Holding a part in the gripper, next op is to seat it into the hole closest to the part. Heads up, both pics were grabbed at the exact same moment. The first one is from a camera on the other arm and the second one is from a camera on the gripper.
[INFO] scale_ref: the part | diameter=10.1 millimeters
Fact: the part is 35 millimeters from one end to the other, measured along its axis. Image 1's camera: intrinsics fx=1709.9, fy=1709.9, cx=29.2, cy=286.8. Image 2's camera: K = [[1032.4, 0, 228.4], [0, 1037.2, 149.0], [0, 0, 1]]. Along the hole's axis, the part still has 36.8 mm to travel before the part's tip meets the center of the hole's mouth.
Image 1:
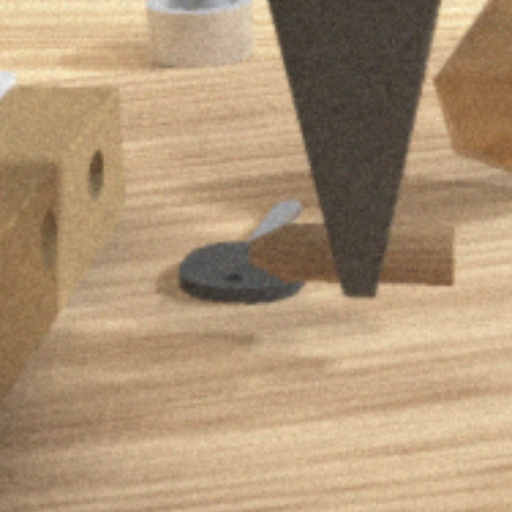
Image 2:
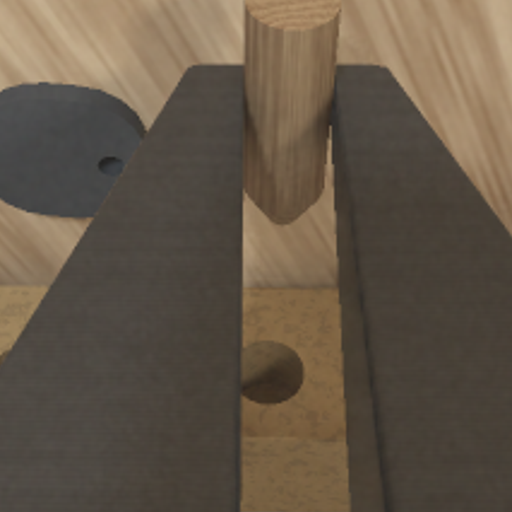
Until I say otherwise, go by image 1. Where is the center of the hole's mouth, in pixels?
[49, 240]
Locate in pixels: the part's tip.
[250, 251]
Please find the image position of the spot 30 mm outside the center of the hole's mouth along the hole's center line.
[213, 246]
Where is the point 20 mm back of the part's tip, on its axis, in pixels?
[366, 254]
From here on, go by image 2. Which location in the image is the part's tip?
[282, 213]
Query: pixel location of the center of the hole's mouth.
[267, 371]
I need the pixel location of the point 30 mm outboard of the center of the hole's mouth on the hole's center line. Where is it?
[271, 248]
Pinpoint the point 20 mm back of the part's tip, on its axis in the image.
[287, 100]
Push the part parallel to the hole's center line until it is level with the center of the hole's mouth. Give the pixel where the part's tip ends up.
[275, 370]
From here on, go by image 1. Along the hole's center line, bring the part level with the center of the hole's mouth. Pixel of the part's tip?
[47, 244]
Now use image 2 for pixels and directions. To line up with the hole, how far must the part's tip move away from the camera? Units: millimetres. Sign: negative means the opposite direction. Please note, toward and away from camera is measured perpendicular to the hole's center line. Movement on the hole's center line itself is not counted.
-0.3
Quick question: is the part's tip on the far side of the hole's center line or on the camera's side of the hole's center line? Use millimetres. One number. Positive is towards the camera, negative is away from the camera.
-0.3
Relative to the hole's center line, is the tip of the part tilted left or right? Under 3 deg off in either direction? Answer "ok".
ok
